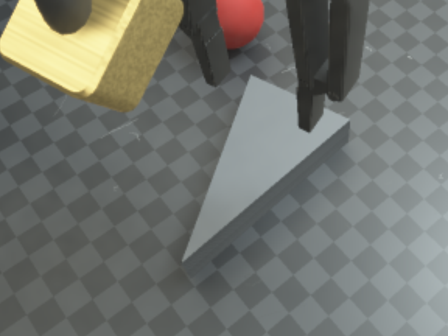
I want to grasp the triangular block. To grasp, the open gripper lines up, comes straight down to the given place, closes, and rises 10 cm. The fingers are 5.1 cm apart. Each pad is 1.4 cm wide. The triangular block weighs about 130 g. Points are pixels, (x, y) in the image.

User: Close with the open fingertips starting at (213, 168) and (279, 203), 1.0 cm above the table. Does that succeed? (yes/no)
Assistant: yes
